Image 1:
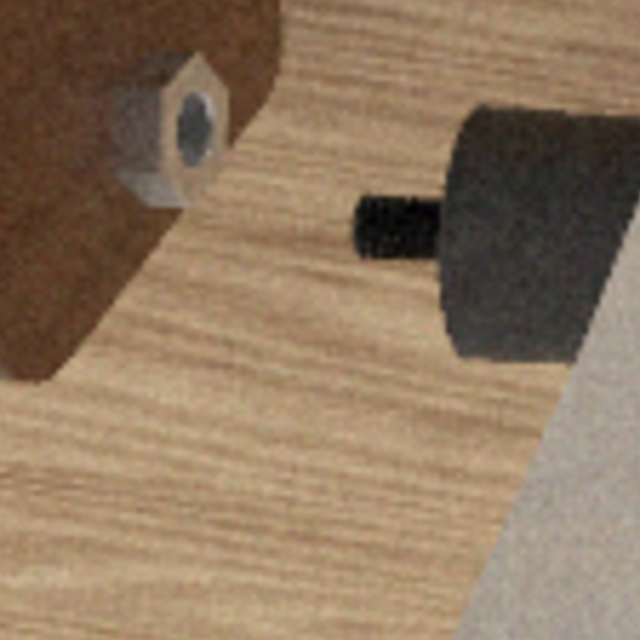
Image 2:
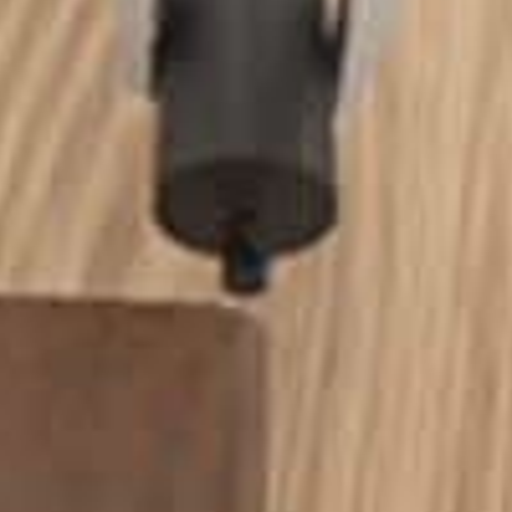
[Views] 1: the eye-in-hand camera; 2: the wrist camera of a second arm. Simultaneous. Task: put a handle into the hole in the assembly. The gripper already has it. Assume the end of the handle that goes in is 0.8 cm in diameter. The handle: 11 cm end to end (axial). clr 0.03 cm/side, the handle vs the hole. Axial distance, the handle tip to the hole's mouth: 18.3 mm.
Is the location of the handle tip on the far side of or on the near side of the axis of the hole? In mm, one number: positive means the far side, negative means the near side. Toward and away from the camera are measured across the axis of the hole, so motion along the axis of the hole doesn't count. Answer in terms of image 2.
-0.2

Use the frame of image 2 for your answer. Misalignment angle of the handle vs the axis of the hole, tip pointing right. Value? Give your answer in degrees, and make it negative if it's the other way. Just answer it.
0.0

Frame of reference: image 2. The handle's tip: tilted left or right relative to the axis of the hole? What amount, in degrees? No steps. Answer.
0.0 deg
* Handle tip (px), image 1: (362, 226)
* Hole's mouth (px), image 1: (196, 130)
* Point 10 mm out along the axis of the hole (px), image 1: (279, 134)
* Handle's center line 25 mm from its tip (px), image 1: (568, 237)
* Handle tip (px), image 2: (244, 286)
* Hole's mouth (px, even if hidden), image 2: (164, 390)
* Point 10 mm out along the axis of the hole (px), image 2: (166, 332)
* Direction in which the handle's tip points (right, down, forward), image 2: [-0.06, 0.89, -0.44]
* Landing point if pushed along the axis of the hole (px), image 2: (243, 391)
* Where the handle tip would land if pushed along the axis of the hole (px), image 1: (215, 217)

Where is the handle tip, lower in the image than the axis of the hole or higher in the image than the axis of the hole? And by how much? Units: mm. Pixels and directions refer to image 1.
Lower, 10.1 mm

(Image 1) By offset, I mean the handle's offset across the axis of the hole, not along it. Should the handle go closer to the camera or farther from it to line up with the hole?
Closer
